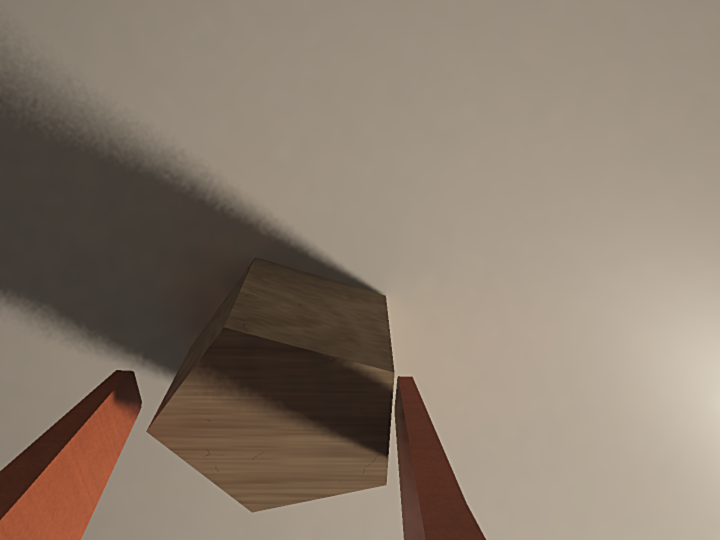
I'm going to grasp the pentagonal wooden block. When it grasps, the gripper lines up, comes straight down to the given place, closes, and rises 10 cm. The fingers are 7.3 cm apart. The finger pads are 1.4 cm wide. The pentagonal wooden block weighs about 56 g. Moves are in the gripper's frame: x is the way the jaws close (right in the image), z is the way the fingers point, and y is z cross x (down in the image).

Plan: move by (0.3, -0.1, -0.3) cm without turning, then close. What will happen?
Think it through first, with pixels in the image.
Open fingertips: (143, 392) and (407, 397)
Their height above the table: 2.1 cm
Way in: clear.
The fingers overlap it by 1.3 cm from their tips.
Width at the pads: 6.1 cm
Once gripped, the pads press on it head-on.
Weight: about 56 g
Center of mass: (290, 385), 0.3 cm horizontally from the middle of where it's gripped
The pads can hold that.
Answer: It's held firmly, and lifts cleanly.

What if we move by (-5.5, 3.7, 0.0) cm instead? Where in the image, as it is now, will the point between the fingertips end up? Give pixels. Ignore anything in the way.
(101, 473)

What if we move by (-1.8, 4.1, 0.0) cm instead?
(221, 483)

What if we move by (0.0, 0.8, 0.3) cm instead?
(271, 402)

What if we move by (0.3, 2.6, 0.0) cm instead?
(283, 453)
